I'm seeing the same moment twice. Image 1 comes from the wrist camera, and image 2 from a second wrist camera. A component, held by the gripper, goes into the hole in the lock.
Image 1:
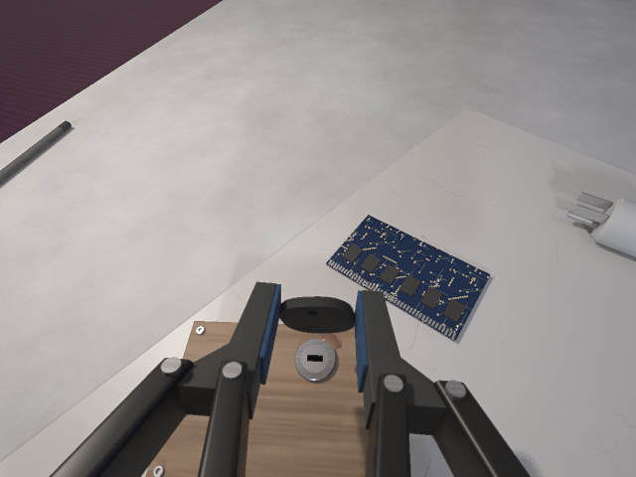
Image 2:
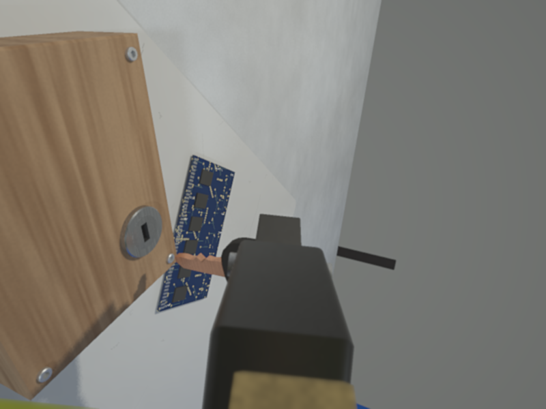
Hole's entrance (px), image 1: [315, 358]
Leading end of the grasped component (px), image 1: [335, 346]
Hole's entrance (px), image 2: [145, 232]
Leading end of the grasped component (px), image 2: [177, 257]
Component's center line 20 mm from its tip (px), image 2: [220, 266]
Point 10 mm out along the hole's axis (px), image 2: [167, 238]
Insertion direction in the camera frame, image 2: [-0.92, -0.20, 0.35]
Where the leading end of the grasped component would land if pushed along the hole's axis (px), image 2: [153, 250]
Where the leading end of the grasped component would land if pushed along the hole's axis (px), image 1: [335, 354]
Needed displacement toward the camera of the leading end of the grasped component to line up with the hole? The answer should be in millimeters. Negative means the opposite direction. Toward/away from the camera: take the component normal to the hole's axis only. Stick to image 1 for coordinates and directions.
0.0
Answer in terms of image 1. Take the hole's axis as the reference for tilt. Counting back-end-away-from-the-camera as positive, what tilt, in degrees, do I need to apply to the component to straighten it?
2 degrees
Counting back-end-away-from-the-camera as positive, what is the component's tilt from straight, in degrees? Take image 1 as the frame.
-2 degrees
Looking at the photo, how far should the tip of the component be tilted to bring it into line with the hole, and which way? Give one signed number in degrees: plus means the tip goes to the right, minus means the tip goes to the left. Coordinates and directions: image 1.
-9°
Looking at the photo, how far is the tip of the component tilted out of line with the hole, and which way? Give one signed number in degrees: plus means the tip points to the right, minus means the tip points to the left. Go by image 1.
9°
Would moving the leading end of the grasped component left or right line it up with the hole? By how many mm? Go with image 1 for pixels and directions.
Left, 9.8 mm
